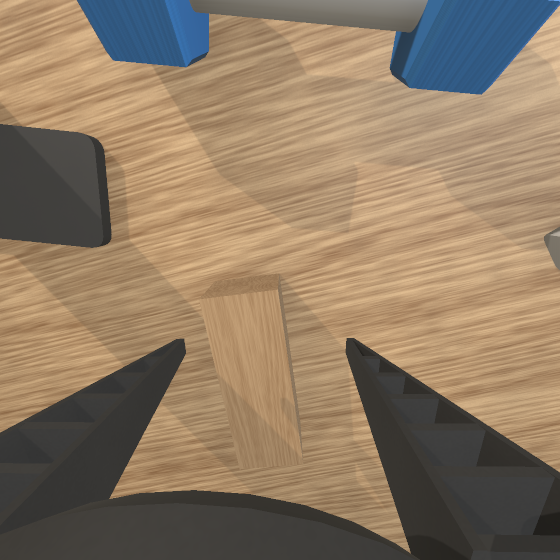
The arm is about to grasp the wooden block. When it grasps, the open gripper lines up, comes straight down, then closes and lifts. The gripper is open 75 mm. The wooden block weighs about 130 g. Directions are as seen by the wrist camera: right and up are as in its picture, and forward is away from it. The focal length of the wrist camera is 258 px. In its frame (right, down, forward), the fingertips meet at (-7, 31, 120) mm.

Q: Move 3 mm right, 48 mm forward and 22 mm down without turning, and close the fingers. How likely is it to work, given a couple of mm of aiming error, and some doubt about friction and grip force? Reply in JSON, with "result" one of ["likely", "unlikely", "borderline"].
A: {"result": "borderline"}

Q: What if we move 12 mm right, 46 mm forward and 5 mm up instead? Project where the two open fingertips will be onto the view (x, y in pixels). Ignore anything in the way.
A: (229, 319) and (346, 319)
